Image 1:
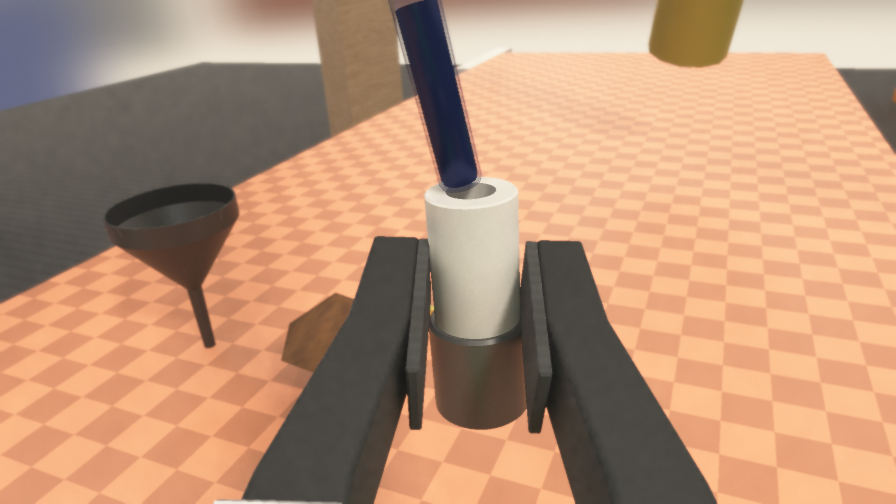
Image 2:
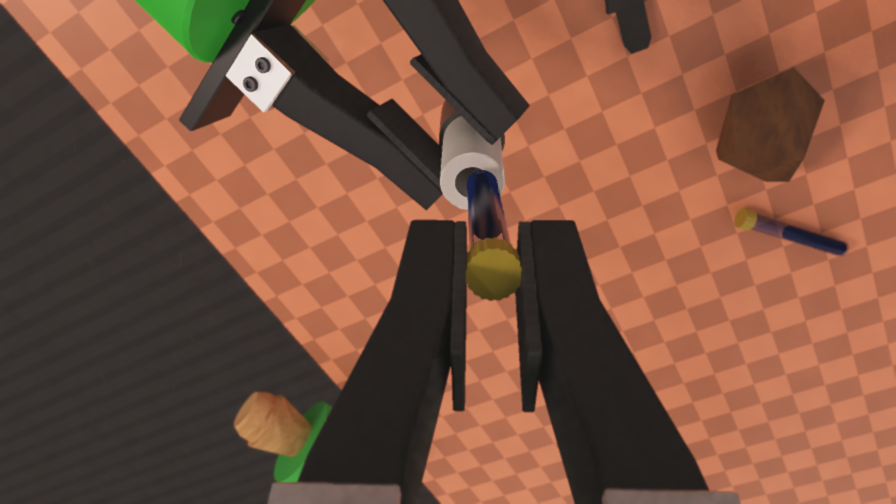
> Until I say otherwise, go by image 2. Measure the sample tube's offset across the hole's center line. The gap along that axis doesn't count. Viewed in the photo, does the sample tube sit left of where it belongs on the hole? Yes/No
No

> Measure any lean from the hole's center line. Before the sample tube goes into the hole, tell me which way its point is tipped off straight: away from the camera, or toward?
Away
